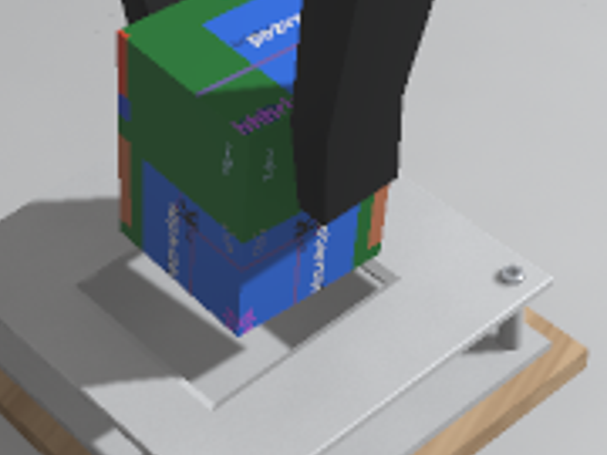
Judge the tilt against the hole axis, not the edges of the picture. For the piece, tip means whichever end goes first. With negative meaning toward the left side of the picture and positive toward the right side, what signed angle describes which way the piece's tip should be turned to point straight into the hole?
+7.6°
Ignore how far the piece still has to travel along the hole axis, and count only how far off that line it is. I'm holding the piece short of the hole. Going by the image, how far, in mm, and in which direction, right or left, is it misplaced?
4.9 mm, right
